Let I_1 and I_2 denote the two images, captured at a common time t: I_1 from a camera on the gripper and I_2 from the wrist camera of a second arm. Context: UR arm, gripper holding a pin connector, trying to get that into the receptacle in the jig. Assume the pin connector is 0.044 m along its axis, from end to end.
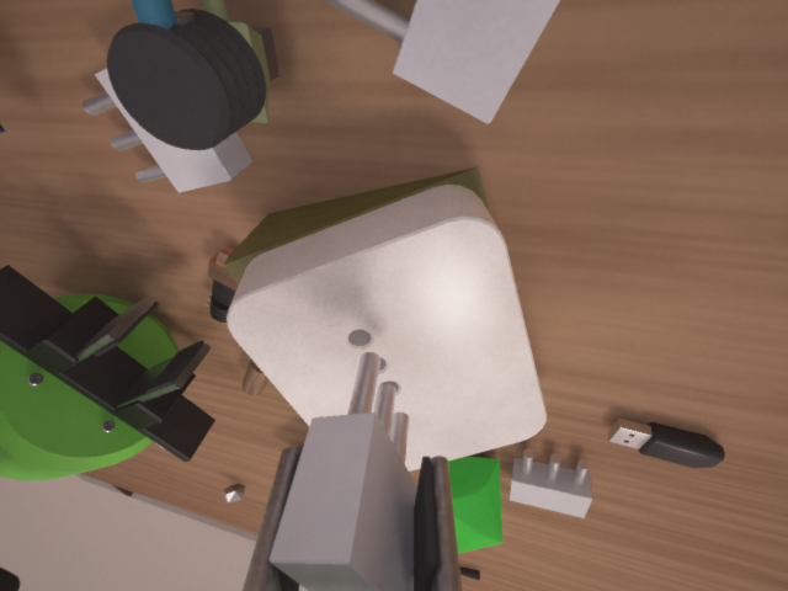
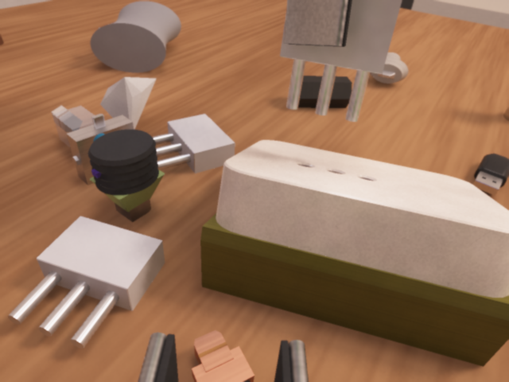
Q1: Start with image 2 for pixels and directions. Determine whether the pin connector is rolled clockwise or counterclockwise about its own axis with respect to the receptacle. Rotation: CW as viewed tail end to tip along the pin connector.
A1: clockwise
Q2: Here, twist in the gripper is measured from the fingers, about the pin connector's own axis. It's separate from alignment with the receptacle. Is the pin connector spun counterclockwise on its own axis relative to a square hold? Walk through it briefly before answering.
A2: Across its tip, its midline runs from (286, 106) to (356, 121)
Square in the fingers, that would run from (291, 104) to (353, 123)
So it's rolled about 21° counterclockwise
Answer: yes
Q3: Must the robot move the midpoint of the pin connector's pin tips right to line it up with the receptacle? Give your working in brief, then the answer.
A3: Tip at (321, 113), receptacle at (335, 171)
Gap along the axis ≈ 20.0 mm
Pushed straight in, it lands at (310, 162)
Its miss has a component of 26.0 px left
Scale that way ≈ 2.52 px/mm
Offset = 26.0 / 2.52 = 10.3 mm
Answer: yes
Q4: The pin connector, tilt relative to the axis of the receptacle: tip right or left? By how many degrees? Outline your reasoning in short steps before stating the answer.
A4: Tip at (321, 113)
20 mm back along its center line: (332, 61)
If it were straight, that would be at (332, 61)
The difference has a component of 0.1 px left
At about 2.68 px/mm, that's 0.1 / 2.68 = 0.0 mm
Its tail end leans asin(0.0 / 20) = 0° that way
Answer: 0°
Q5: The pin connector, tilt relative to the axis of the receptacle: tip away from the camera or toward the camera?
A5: away
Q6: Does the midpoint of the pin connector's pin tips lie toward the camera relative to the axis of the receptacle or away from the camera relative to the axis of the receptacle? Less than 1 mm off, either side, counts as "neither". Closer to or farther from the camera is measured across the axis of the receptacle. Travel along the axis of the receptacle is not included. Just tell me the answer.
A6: away
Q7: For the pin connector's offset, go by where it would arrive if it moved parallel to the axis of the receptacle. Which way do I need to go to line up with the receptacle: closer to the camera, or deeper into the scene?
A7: Closer to the camera.
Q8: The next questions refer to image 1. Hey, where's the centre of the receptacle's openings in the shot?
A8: (375, 366)
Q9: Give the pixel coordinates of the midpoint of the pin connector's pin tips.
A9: (386, 389)
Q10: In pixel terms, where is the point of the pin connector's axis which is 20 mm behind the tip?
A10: (375, 466)
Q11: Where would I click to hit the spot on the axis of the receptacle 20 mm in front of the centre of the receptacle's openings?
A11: (377, 420)
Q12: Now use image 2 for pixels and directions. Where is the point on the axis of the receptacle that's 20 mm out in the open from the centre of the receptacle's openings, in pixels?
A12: (347, 120)
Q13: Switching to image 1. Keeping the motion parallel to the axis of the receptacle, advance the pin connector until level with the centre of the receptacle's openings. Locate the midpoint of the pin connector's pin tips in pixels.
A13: (383, 336)
